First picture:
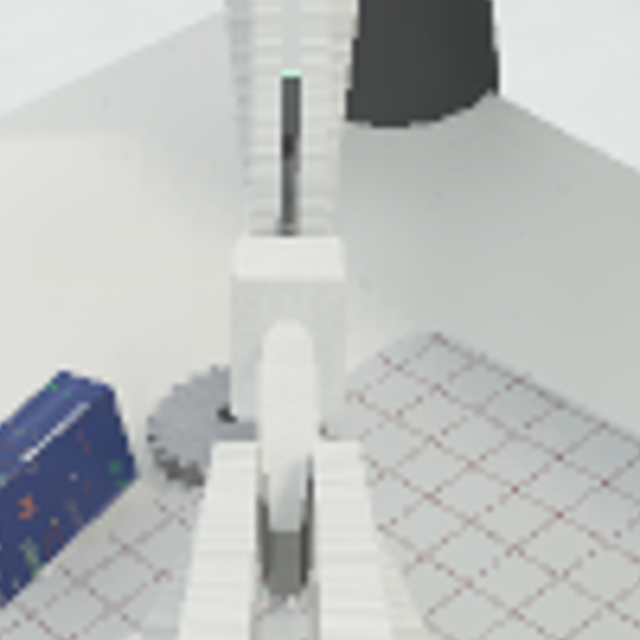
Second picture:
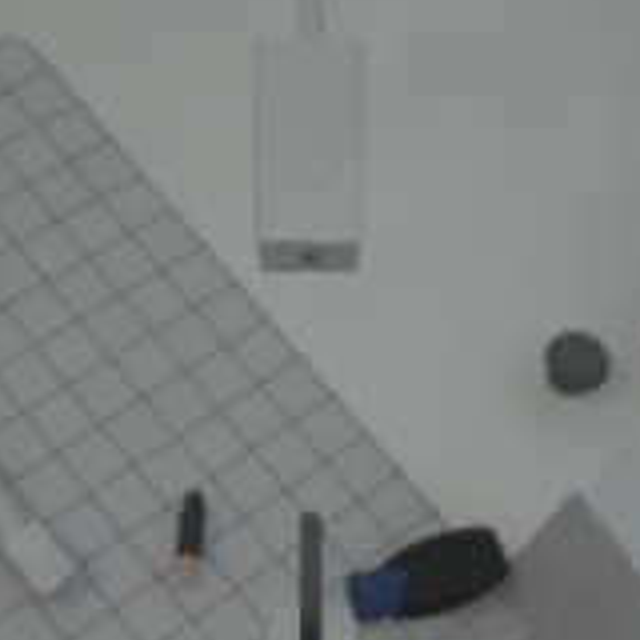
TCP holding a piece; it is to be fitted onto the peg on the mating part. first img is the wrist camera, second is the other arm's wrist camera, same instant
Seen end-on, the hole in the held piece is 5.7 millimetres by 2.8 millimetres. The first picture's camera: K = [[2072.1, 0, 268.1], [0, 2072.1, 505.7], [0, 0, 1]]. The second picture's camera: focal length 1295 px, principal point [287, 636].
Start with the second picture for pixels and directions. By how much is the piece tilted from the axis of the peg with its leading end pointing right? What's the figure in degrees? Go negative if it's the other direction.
0
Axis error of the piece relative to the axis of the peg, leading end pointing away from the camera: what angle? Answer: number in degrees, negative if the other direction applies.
0
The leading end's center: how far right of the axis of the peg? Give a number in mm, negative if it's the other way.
0
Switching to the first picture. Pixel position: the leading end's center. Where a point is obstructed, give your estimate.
[288, 300]
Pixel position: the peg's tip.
[289, 246]
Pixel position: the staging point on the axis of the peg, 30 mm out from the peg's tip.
[288, 301]
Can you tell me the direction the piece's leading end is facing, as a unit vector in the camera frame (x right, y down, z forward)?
[0.01, -0.32, 0.95]
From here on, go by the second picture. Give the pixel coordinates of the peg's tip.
[310, 512]
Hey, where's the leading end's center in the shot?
[309, 258]
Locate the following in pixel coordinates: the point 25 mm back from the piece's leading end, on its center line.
[308, 36]
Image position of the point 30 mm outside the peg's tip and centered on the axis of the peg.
[309, 251]
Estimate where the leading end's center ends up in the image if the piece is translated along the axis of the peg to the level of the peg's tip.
[310, 512]
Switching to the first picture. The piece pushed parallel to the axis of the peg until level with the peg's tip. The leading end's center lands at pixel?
[289, 246]
